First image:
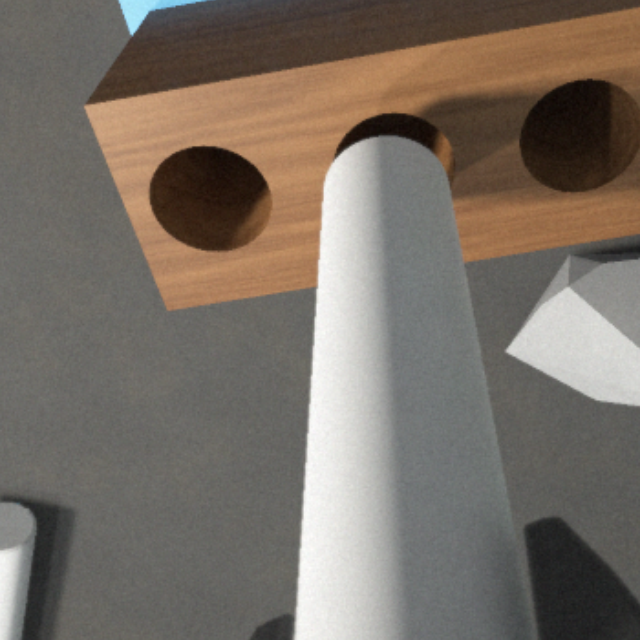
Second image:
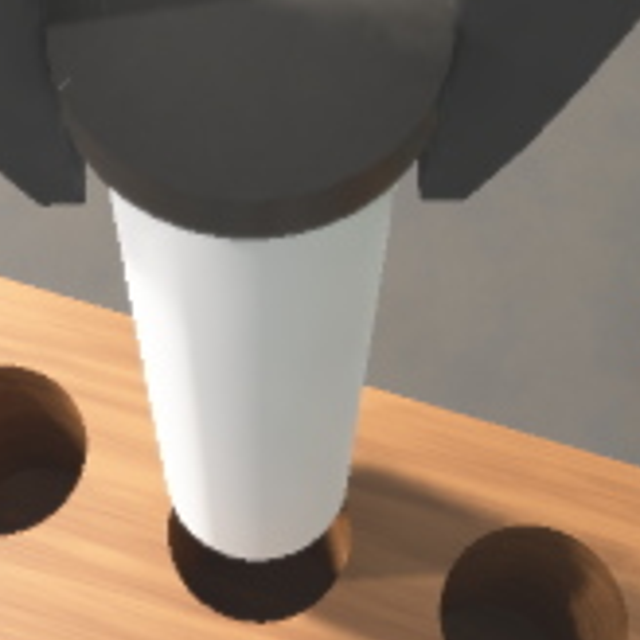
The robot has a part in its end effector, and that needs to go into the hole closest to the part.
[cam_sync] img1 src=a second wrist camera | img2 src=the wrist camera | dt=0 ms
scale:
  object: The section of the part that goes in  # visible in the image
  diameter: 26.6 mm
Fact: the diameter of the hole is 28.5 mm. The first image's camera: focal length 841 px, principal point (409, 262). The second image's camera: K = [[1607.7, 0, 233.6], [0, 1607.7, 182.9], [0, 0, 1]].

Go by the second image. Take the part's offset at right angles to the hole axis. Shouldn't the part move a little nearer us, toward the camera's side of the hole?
Yes
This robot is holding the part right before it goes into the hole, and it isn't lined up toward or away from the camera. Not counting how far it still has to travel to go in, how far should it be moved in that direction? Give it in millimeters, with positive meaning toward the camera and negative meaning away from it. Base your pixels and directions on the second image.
+4.4 mm
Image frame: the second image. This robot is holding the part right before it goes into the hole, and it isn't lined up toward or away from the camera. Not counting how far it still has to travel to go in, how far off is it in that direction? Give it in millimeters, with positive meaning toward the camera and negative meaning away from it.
-4.4 mm
